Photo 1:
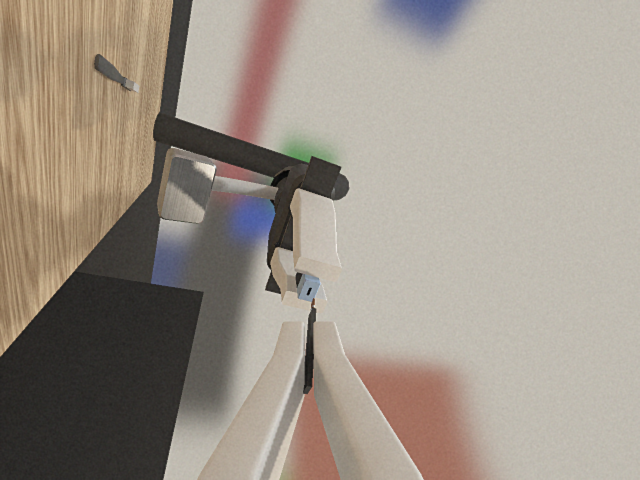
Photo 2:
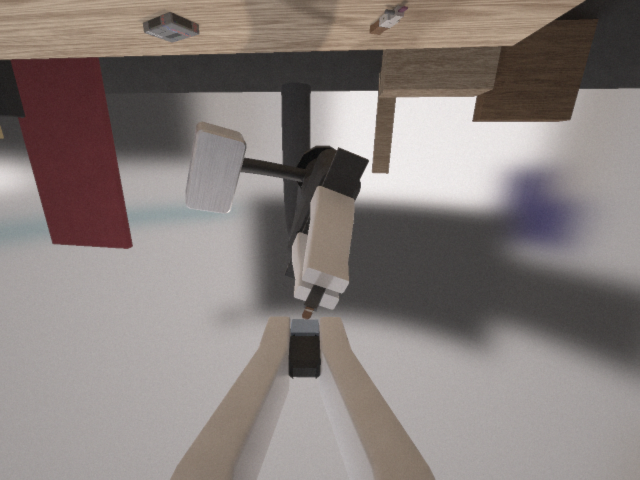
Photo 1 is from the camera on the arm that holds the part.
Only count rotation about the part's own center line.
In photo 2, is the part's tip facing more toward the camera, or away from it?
Toward

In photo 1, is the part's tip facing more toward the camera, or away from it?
Away

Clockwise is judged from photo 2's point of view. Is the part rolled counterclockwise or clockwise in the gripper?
Counterclockwise
